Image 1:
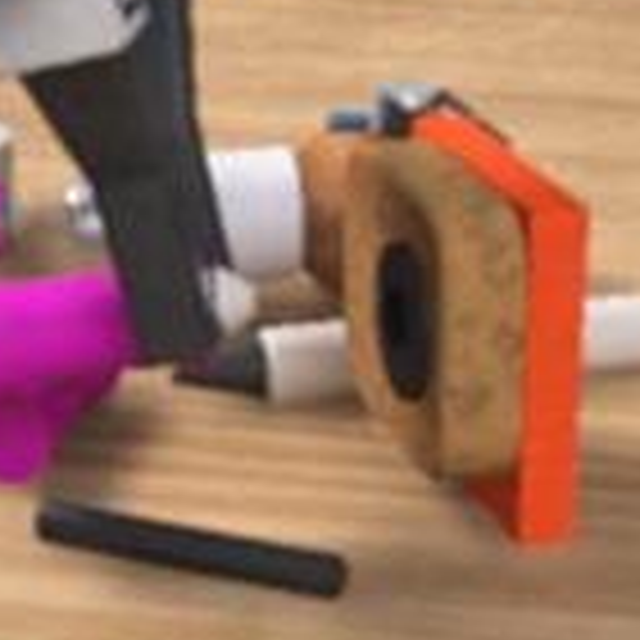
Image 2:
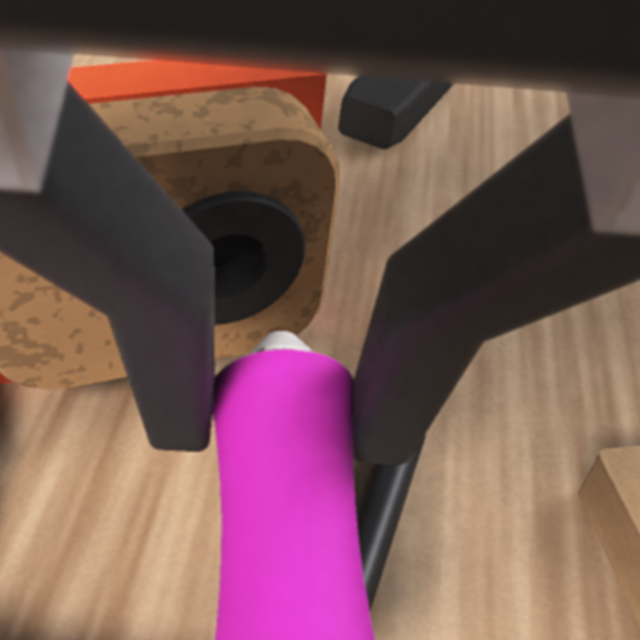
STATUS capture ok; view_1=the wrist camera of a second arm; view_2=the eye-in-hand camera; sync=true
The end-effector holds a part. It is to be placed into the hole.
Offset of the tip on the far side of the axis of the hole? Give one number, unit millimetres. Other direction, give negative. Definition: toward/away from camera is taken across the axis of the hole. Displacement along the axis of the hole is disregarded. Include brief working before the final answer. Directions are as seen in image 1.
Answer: Image 1: tip at x=253, y=299, hole at x=395, y=322
Image 2: tip at x=280, y=341, hole at x=228, y=267
Let g be the gap along the axis, d the offset away from image 1's camera, and s the offset downward in image 1
s ≈ -5.3 mm
In image 1 it looks 19.9 mm out along the axis: 0.96 g + 0.28 d = 19.9
In image 2 it looks 2.2 mm across the axis (right is positive): -1.0 d + 0.03 s = 2.2
Solving: g = 21.4 mm, d = -2.4 mm
Answer: -2.4
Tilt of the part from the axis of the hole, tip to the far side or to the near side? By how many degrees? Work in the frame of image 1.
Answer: Near side, 17°
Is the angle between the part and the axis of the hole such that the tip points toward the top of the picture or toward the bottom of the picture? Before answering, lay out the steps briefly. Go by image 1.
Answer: Tip at x=253, y=299
30 mm back along its center line: x=49, y=331
If it were straight, that would be at x=45, y=320
The difference has a component of 10.4 px toward the bottom of the picture
At about 7.07 px/mm, that's 10.4 / 7.07 = 1.5 mm
Its rear end leans asin(1.5 / 30) = 3° that way, so its tip points toward the top of the picture
Answer: Up
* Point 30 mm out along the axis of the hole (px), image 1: x=196, y=342
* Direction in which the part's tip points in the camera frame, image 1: [0.99, -0.14, 0.00]
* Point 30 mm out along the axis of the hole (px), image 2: x=296, y=424
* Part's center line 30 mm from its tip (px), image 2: x=291, y=579
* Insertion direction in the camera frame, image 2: [-0.32, -0.69, 0.65]
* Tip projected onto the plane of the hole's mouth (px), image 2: x=231, y=235
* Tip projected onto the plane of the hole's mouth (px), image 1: x=397, y=286
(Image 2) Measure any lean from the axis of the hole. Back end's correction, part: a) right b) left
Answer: a
